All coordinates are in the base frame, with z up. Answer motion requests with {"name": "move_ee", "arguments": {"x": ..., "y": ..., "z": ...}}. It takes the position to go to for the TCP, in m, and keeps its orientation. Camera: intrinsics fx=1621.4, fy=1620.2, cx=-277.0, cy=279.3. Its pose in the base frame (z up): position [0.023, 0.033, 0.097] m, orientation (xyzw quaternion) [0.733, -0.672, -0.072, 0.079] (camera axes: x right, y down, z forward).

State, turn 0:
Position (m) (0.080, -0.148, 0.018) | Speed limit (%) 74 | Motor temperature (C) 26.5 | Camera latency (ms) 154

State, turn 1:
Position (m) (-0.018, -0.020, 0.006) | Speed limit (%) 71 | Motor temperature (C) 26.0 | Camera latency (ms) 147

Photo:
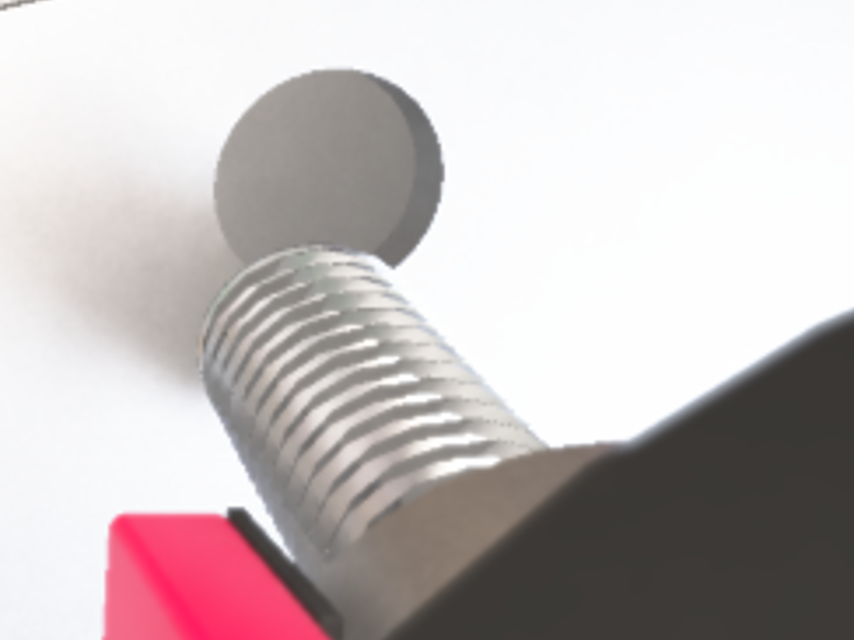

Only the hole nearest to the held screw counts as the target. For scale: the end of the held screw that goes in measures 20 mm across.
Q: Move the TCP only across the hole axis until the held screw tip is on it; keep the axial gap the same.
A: {"name": "move_ee", "arguments": {"x": -0.004, "y": -0.021, "z": 0.006}}
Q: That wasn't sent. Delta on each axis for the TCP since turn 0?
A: (-0.098, 0.128, -0.012)
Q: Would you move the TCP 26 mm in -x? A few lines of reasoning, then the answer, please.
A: Now at (-0.018, -0.020, 0.006)
Move by (-0.026, 0.000, 0.000)
x: -0.018 - 0.026 = -0.044
y: -0.020 + 0.000 = -0.020
z: 0.006 + 0.000 = 0.006
=> {"name": "move_ee", "arguments": {"x": -0.044, "y": -0.020, "z": 0.006}}
